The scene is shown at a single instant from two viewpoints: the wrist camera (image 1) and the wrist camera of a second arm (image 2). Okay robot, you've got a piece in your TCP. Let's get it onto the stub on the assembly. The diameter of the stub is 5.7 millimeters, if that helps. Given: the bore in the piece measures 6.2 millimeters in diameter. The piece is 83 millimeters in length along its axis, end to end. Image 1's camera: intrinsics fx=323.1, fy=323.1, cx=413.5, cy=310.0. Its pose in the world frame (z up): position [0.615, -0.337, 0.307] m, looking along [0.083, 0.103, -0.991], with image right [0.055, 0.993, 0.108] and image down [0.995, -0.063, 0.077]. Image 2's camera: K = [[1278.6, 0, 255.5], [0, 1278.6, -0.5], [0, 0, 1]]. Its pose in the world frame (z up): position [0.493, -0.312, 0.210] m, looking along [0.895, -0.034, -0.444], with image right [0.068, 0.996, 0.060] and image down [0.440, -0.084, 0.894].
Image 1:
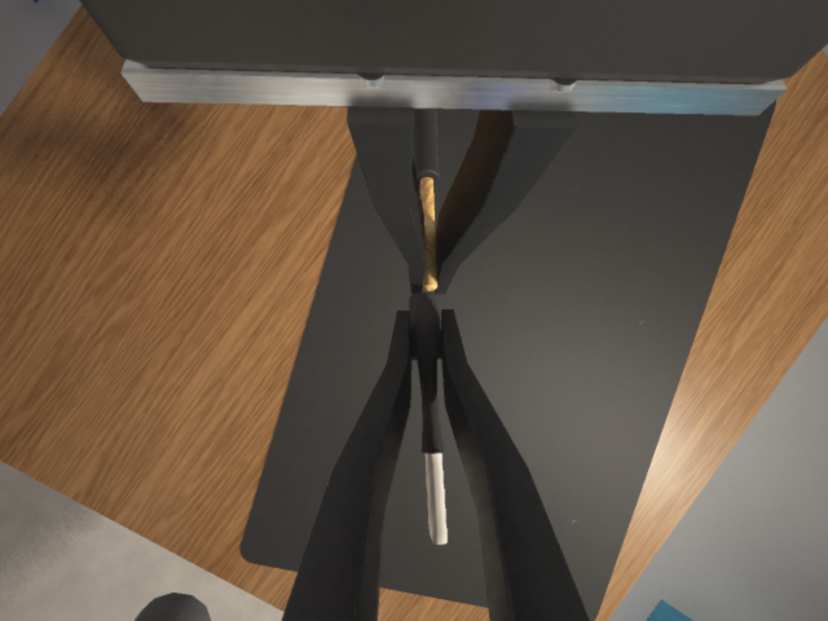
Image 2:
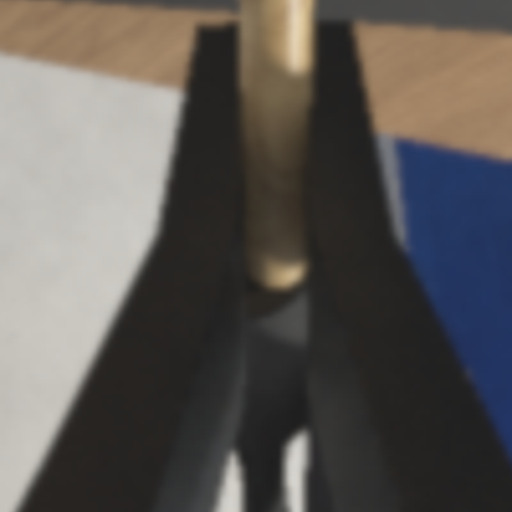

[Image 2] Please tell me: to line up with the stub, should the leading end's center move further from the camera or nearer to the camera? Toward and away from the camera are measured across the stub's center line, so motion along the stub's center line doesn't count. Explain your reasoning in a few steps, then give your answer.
Image 2: leading end at (249, 268), stub at (275, 268)
Image 1: leading end at (423, 297), stub at (430, 289)
Let g be the gap along the axis, d the offset away from image 2's camera, and s the offset to the right in image 2
s ≈ -2.6 mm
In image 2 it looks 0.1 mm out along the axis: 0.57 g - 0.82 d - 0.01 s = 0.1
In image 1 it looks 3.3 mm out along the axis: 0.94 g + 0.33 d + 0.04 s = 3.3
Solving: g = 2.9 mm, d = 2.0 mm
Answer: nearer
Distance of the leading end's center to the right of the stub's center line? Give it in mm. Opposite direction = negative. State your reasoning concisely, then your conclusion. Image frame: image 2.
Leading end at (249, 268), stub at (275, 268)
Gap along the axis ≈ 2.9 mm
Pushed straight on, it lands at (249, 252)
Its miss has a component of 26.1 px to the left
Scale that way ≈ 10.02 px/mm
Offset = 26.1 / 10.02 = 2.6 mm
Answer: -2.6
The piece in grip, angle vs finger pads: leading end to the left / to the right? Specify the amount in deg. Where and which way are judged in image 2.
left, 2°
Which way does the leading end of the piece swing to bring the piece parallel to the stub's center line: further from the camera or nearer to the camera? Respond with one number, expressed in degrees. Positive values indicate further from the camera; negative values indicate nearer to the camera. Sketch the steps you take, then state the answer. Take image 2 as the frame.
Leading end at (249, 268)
30 mm back along its center line: (260, 432)
If it were straight, that would be at (253, 415)
The difference has a component of 16.9 px nearer to the camera
At about 7.91 px/mm, that's 16.9 / 7.91 = 2.1 mm
Its rear end leans asin(2.1 / 30) = 4° that way, so its leading end points further from the camera
Answer: -4
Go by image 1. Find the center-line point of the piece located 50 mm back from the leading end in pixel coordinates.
(431, 428)
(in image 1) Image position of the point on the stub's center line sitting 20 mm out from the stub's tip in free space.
(431, 338)
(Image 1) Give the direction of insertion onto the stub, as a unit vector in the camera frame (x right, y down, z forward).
[-0.02, -0.96, 0.27]
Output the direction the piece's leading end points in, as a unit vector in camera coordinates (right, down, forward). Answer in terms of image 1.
[-0.05, -0.94, 0.33]
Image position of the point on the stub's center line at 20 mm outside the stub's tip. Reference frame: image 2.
(275, 373)
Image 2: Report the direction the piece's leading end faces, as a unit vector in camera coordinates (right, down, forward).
[-0.04, -0.77, -0.64]
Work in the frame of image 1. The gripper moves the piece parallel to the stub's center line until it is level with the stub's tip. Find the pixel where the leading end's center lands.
(423, 290)
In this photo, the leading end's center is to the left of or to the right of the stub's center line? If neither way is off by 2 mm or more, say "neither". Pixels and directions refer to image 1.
left
